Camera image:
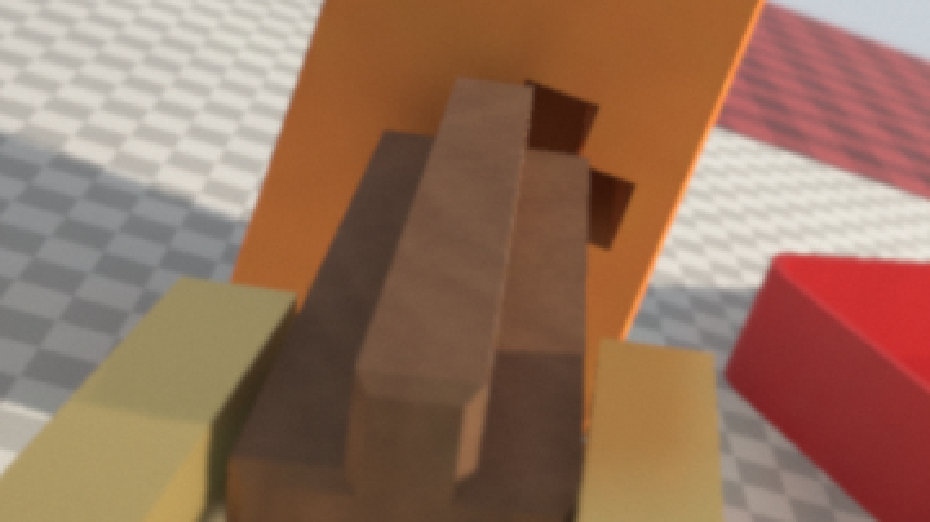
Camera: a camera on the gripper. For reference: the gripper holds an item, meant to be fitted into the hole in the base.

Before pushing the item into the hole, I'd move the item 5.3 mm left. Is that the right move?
Not yet. That move goes the wrong way. Swing the item's tail end 2° left, pivoting on its leading end. Roll it 12° clockwise, as seen from its tail end. Shift the item 5.3 mm right. Then push it straight in.
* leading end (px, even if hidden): (483, 175)
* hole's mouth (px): (528, 183)
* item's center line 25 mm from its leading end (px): (464, 257)
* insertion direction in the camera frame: [-0.04, -0.27, 0.96]
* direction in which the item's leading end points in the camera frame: [-0.07, -0.29, 0.95]
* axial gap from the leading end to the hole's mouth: 2.4 mm
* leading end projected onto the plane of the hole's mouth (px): (485, 168)
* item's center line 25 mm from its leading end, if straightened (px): (455, 252)
